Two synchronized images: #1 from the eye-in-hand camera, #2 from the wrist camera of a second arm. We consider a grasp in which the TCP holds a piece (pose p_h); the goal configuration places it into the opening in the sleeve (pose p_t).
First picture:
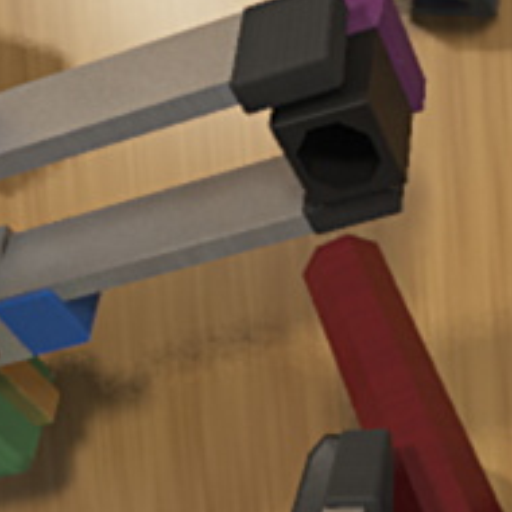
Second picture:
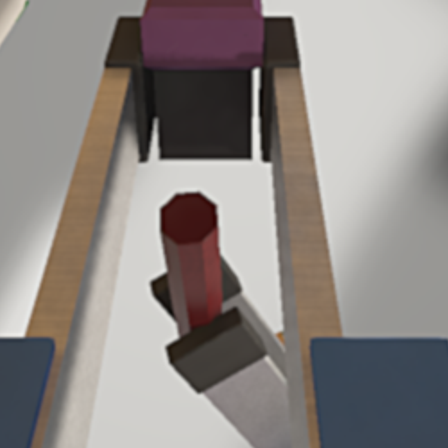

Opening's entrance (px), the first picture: (339, 157)
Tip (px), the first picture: (344, 269)
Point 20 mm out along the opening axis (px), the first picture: (327, 237)
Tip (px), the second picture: (188, 217)
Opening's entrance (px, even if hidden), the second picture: (207, 135)
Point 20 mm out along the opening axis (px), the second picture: (208, 209)
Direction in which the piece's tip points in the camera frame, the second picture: [0.00, -0.64, -0.77]
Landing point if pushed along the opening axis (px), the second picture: (185, 131)
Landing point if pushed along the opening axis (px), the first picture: (356, 176)

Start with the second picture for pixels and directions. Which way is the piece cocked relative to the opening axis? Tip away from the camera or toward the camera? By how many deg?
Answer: 21° toward

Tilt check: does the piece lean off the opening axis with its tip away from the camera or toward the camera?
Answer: Toward

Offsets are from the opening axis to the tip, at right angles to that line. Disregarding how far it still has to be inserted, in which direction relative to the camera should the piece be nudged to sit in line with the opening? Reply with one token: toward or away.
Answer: toward

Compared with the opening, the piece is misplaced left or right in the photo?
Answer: Left

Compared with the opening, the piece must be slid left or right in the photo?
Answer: Right

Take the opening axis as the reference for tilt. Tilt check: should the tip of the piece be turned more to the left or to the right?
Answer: right

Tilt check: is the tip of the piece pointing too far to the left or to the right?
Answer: left

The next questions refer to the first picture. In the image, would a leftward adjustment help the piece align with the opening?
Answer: Yes
